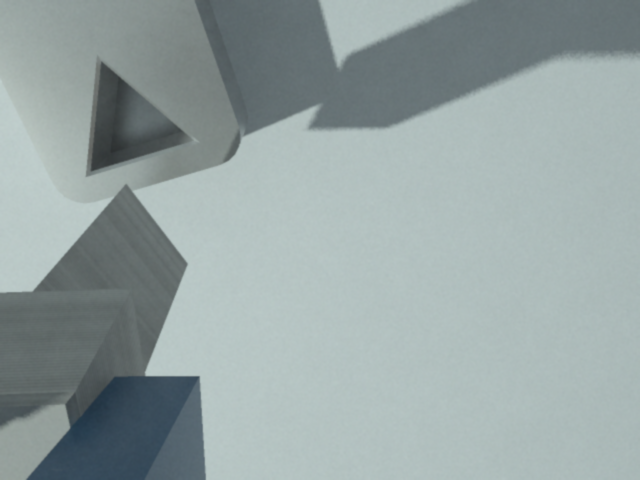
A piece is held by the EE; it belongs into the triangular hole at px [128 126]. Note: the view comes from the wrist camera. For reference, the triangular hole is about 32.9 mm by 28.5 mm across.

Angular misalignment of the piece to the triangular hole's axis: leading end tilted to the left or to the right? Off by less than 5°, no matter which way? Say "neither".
neither
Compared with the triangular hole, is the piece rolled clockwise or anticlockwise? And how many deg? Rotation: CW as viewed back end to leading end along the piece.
clockwise, 15°
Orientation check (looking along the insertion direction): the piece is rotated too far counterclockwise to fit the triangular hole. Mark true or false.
False
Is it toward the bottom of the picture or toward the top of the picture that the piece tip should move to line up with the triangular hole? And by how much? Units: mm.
up, 24.2 mm
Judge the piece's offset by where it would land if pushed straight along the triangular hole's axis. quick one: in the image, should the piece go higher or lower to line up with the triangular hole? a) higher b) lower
a
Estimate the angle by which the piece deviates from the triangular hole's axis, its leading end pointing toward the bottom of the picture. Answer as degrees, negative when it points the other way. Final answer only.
+1
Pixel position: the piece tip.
[134, 238]
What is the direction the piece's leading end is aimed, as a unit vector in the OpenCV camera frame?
[-0.03, -0.39, 0.92]
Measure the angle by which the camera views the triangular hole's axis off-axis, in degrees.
20°
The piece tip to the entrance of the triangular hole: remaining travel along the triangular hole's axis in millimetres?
25.7 mm
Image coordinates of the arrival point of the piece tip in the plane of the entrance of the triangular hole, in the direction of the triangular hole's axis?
[156, 205]
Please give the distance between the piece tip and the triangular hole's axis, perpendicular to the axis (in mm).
24.8 mm
